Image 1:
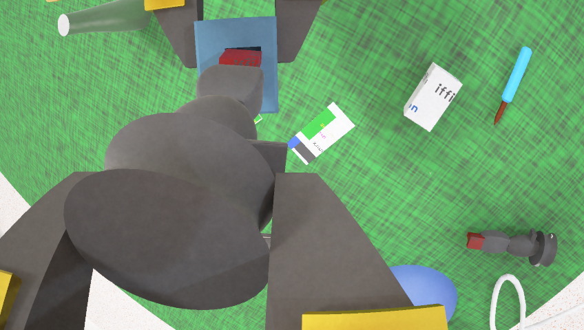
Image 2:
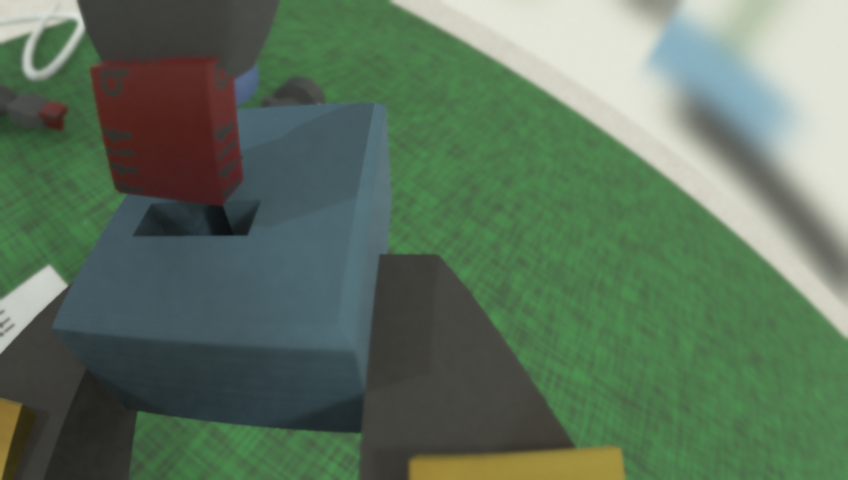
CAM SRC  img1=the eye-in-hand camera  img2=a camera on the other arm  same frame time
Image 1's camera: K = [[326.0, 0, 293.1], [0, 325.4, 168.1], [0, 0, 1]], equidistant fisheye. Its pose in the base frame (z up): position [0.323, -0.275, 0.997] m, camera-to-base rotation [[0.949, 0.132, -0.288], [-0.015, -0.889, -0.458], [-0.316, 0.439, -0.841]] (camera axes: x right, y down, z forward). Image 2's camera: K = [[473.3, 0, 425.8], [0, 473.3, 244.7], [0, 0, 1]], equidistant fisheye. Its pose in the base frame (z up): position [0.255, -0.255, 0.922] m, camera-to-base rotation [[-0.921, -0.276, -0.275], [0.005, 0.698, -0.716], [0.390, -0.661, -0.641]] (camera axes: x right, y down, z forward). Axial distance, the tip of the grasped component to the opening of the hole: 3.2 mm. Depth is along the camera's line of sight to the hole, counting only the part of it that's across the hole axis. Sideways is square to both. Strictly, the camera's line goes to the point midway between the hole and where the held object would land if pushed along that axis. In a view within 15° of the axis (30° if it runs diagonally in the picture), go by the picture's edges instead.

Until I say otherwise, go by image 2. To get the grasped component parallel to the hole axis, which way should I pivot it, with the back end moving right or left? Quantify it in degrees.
left, 9°
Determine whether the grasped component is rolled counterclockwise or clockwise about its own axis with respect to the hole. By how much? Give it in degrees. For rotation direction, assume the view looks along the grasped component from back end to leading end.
clockwise, 6°
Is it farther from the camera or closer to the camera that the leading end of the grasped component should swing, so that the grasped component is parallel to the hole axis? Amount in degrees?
farther, 5°
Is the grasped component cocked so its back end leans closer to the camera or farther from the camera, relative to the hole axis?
farther
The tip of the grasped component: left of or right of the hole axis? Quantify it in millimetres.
0 mm
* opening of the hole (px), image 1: [243, 64]
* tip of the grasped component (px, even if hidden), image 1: [243, 66]
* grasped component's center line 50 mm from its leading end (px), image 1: [212, 129]
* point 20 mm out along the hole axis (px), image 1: [239, 73]
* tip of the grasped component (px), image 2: [197, 169]
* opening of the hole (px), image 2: [207, 192]
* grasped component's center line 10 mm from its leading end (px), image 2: [185, 79]
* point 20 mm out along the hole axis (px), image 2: [155, 20]
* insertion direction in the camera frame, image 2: [0.00, 0.71, 0.71]
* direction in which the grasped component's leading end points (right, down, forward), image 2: [-0.09, 0.80, 0.59]
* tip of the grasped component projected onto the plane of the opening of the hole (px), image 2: [206, 192]
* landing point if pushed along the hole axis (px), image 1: [244, 64]
